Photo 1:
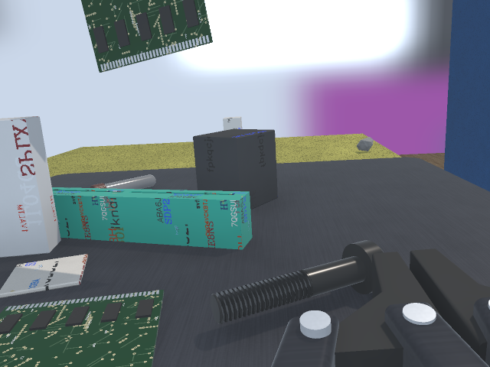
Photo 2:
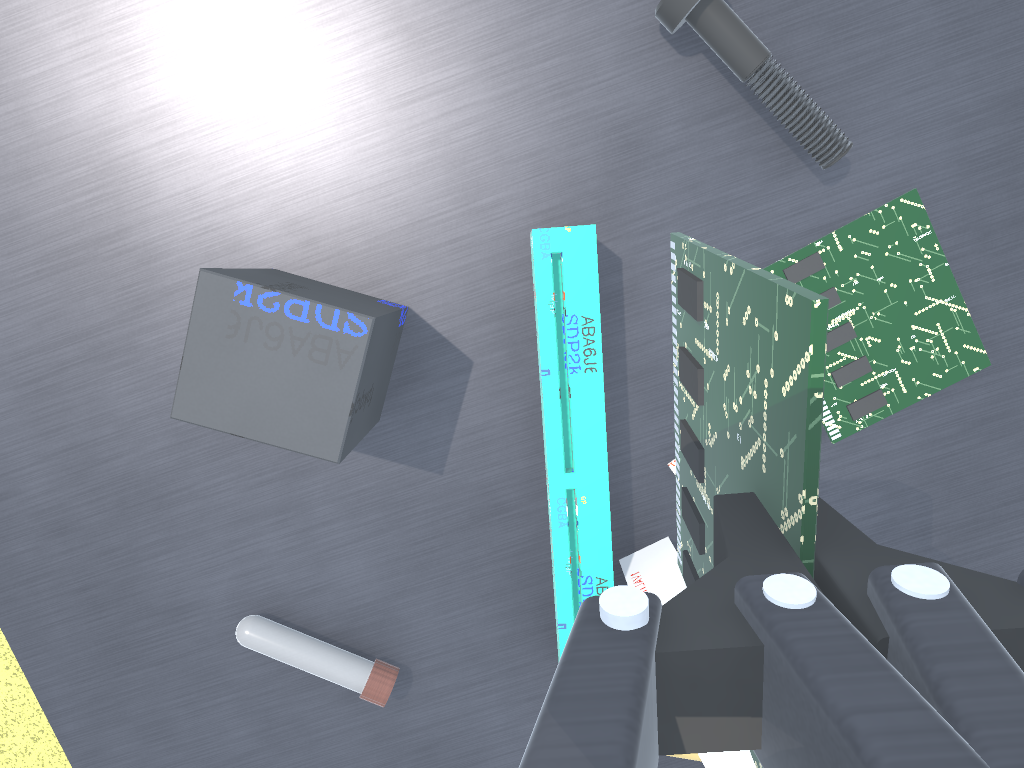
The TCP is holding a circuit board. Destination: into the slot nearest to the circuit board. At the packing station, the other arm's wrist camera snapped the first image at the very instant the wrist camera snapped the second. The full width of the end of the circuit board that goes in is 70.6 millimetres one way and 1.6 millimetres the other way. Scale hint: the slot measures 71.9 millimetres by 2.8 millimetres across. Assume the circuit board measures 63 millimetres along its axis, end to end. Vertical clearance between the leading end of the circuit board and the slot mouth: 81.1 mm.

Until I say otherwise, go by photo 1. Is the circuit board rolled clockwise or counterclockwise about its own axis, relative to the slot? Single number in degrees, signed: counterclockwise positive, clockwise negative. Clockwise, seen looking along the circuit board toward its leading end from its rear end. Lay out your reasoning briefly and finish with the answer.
Across its leading end, its midline runs from (102, 72) to (210, 43)
Matched to the slot, that would run from (103, 72) to (209, 42)
So it's rolled about 1° counterclockwise
So: 1

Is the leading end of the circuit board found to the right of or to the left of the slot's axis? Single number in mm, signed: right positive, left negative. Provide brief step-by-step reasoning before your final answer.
Leading end at (153, 58), slot at (180, 193)
Gap along the axis ≈ 81.1 mm
Pushed straight in, it lands at (168, 200)
Its miss has a component of 12.0 px left
Scale that way ≈ 1.66 px/mm
Offset = 12.0 / 1.66 = 7.2 mm
So: -7.2

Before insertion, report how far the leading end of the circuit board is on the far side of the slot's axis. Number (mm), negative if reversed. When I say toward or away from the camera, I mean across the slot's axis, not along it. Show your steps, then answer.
Leading end at (153, 58), slot at (180, 193)
Gap along the axis ≈ 81.1 mm
Pushed straight in, it lands at (168, 200)
Its miss has a component of 6.4 px to the near side
Scale that way ≈ 0.4 px/mm
Offset = 6.4 / 0.4 = 16.0 mm
So: -16.0

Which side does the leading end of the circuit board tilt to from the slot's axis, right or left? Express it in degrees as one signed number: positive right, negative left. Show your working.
Leading end at (153, 58)
20 mm back along its center line: (144, 20)
If it were straight, that would be at (149, 19)
The difference has a component of 4.7 px left
At about 1.9 px/mm, that's 4.7 / 1.9 = 2.5 mm
Its rear end leans asin(2.5 / 20) = 7° that way, so its leading end points right
So: 7

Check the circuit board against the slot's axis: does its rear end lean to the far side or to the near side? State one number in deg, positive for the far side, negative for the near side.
5
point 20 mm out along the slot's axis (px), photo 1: (176, 161)
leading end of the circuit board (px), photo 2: (678, 411)
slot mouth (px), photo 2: (563, 366)
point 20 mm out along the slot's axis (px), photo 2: (568, 376)
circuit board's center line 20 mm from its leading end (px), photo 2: (704, 453)
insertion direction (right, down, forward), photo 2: [0.01, -0.17, 0.99]
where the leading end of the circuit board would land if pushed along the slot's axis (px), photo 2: (617, 358)

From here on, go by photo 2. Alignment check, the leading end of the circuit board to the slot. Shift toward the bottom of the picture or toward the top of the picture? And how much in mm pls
2.6 mm down

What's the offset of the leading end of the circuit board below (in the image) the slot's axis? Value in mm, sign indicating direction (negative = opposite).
-2.6
